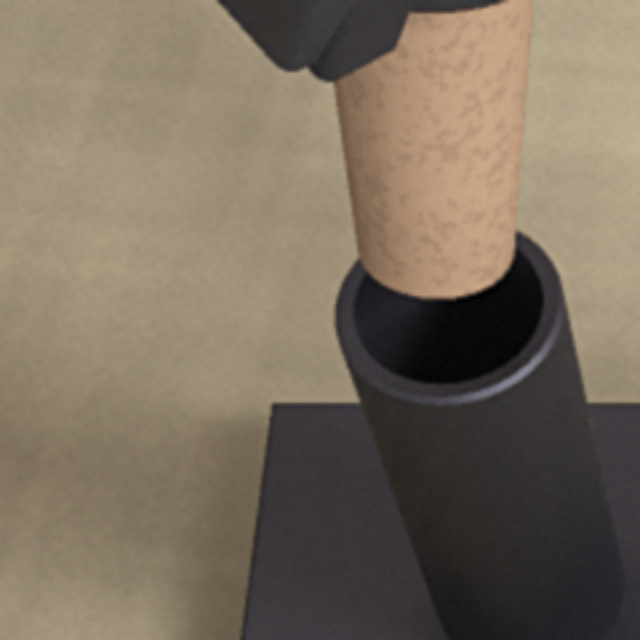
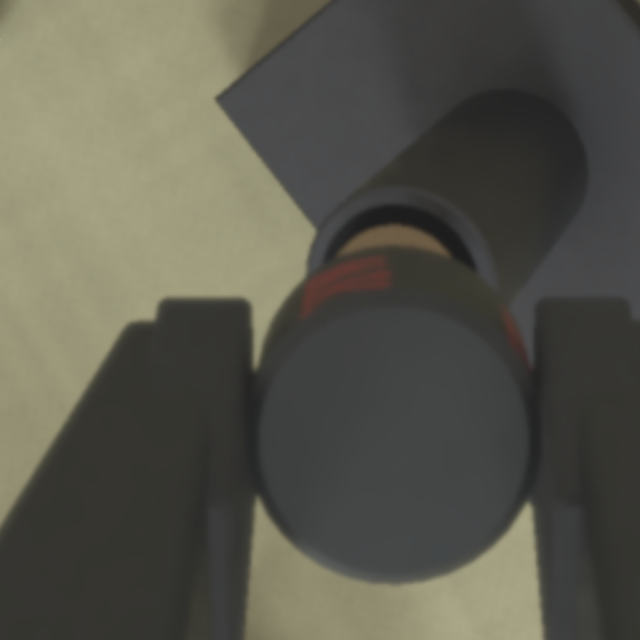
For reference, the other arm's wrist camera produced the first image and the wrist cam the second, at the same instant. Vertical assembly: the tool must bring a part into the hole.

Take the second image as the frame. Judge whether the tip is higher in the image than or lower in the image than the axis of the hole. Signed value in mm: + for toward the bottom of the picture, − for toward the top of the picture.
-1.0
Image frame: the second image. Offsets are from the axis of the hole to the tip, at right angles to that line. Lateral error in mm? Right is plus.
0.9 mm
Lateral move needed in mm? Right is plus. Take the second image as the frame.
-0.9 mm
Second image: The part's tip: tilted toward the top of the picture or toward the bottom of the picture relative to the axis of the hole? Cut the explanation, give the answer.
Down
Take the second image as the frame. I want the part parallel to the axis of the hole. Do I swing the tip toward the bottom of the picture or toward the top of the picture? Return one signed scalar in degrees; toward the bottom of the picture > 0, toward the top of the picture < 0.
-3.6
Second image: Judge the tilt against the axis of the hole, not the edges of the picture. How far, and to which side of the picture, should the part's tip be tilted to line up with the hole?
15.2° to the right
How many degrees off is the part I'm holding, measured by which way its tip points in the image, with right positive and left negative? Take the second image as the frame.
-15.2°
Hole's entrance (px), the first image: (448, 305)
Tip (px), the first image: (436, 247)
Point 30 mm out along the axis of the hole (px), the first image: (371, 34)
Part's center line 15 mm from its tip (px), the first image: (430, 78)
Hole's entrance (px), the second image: (399, 285)
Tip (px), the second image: (393, 293)
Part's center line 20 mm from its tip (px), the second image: (393, 354)
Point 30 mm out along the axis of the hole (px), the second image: (292, 399)
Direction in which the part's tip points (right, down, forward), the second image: [0.00, -0.03, 1.00]
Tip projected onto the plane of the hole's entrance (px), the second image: (410, 275)
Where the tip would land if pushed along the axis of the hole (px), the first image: (448, 290)
